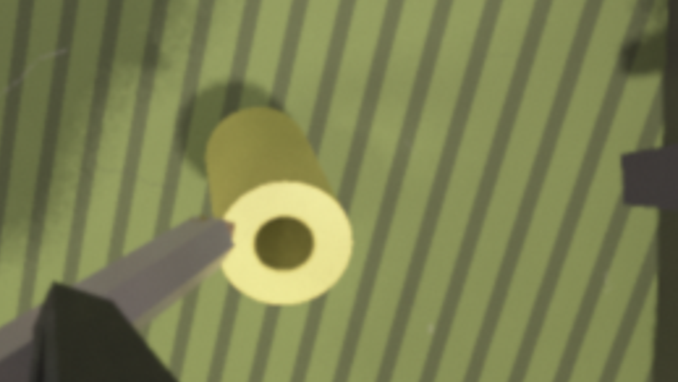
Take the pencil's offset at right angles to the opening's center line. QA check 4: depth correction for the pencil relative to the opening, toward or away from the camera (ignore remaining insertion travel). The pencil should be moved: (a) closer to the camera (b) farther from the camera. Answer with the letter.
b
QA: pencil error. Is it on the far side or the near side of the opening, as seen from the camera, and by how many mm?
Near side, 14.6 mm
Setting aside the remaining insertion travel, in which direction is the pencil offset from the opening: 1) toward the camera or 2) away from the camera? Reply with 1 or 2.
1
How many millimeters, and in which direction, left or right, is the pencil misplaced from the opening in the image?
7.6 mm, left
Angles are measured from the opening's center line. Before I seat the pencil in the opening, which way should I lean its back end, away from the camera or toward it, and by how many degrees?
Away from the camera, by 14 degrees.
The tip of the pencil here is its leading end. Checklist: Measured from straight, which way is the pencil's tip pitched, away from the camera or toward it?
The tip is pitched 14° away from the camera.
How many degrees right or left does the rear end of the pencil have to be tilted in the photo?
16° right.
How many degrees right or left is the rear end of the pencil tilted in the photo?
16° left.
